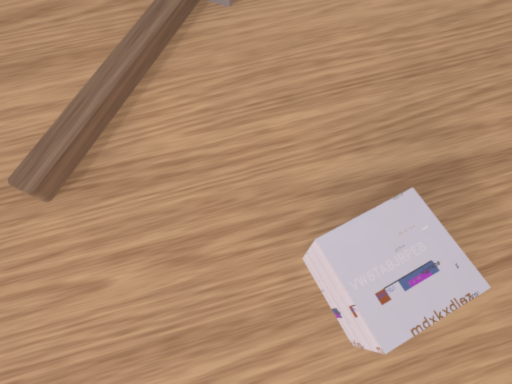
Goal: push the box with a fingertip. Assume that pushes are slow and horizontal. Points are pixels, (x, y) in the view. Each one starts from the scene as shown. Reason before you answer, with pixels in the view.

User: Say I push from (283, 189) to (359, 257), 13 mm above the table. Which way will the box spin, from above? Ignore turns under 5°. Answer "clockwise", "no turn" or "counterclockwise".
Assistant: Center of mass: (381, 270)
Looking along the push, its line passes 2 mm left of the center of mass.
That leaves almost no lever to turn it.
Answer: no turn

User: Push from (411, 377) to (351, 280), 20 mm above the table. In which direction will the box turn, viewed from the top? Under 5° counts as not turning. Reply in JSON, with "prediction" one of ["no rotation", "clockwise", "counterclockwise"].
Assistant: Center of mass: (381, 270)
Looking along the push, its line passes 16 mm left of the center of mass.
Pushing on the left turns it clockwise.
Answer: {"prediction": "clockwise"}

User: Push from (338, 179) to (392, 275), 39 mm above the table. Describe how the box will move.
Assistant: Center of mass: (381, 270)
Looking along the push, its line passes 1 mm right of the center of mass.
That leaves almost no lever to turn it.
Answer: It slides along with almost no turn.
